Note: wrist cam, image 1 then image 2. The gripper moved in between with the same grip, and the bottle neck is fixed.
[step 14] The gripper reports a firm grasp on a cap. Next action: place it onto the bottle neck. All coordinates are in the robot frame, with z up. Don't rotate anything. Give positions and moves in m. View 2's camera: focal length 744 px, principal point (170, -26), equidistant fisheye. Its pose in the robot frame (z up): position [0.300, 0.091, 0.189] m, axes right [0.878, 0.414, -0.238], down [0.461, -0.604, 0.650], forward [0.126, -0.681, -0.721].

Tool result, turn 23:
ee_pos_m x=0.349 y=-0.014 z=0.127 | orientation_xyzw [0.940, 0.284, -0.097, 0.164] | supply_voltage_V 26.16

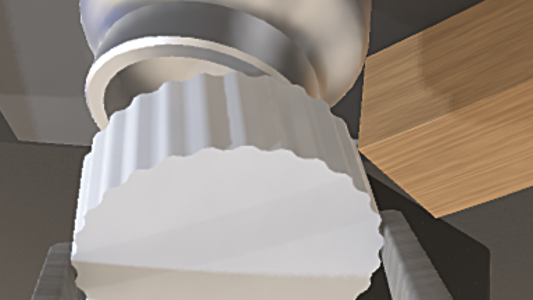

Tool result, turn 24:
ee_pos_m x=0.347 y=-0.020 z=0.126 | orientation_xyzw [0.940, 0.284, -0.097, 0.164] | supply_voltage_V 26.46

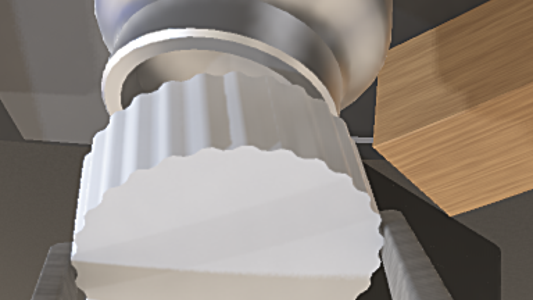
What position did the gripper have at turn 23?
x=0.349 y=-0.014 z=0.127
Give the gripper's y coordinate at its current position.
-0.020 m
